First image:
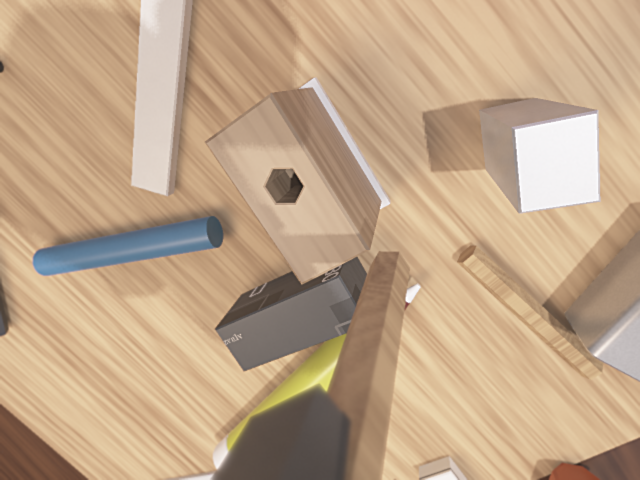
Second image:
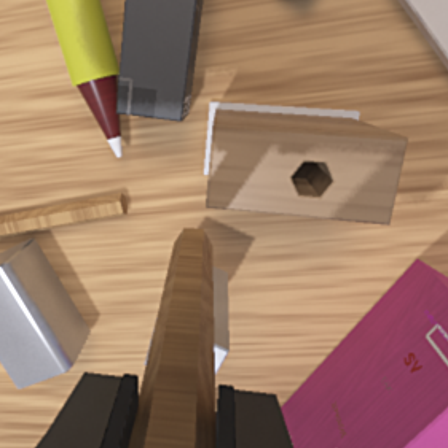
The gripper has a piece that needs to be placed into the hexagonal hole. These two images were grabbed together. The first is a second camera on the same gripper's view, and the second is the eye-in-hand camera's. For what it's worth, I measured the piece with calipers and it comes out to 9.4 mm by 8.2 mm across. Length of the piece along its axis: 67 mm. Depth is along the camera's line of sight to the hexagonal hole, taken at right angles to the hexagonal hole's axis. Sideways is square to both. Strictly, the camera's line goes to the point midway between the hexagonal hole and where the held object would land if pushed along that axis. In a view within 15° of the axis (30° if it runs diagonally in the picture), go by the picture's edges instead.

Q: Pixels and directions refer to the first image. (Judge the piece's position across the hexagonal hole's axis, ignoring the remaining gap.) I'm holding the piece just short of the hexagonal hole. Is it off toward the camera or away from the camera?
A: It's off away from the camera.
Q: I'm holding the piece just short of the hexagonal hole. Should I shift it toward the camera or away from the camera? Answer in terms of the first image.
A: I should shift it toward the camera.
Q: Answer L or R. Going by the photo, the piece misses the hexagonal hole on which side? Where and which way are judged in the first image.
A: R
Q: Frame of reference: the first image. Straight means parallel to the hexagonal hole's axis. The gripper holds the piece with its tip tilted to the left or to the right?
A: The tip is tilted to the right.
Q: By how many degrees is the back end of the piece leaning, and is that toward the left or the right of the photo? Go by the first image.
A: 3°, toward the left.
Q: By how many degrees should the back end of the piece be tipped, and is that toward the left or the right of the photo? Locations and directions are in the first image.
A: 3°, toward the right.
